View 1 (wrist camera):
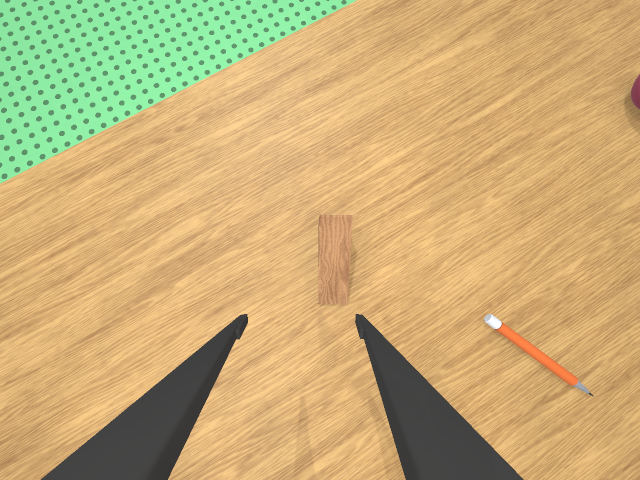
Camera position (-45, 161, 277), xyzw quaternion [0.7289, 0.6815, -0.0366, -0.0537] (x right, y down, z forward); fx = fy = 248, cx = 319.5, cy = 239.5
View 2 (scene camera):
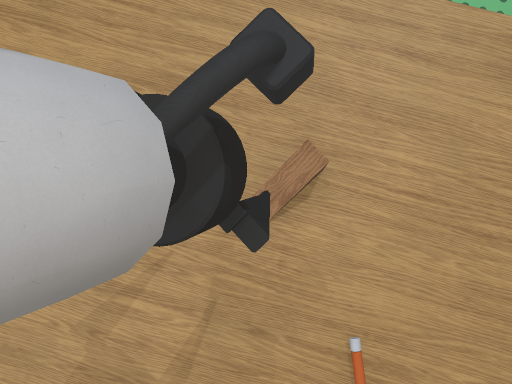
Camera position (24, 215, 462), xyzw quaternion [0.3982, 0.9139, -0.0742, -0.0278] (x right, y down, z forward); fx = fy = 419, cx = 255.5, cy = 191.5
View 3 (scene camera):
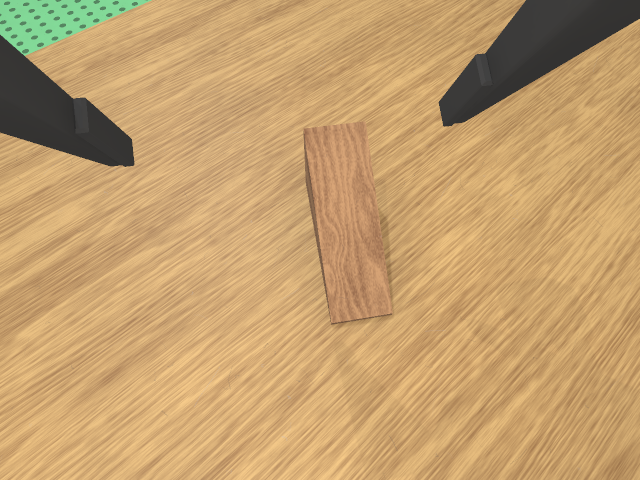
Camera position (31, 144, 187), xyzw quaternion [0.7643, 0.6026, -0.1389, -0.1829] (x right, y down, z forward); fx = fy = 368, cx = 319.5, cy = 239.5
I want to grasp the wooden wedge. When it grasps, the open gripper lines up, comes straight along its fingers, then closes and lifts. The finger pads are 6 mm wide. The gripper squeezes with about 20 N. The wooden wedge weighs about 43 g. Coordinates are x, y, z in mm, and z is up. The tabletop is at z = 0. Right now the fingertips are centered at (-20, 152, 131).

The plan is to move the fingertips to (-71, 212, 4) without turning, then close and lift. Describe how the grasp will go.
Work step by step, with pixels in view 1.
Open fingertips: (332, 245) and (387, 245)
Their height above the table: 4 mm
Way in: a finger hits the wooden wedge at (333, 250).
Answer: A finger hits the wooden wedge on the way in.

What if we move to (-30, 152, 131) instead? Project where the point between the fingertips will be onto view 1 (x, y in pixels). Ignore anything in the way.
(300, 299)

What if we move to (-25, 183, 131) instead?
(355, 305)

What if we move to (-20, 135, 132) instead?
(272, 319)

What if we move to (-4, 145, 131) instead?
(292, 348)

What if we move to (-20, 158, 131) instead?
(313, 317)

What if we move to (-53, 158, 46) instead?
(311, 264)

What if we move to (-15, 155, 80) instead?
(310, 312)

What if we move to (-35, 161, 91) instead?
(316, 286)
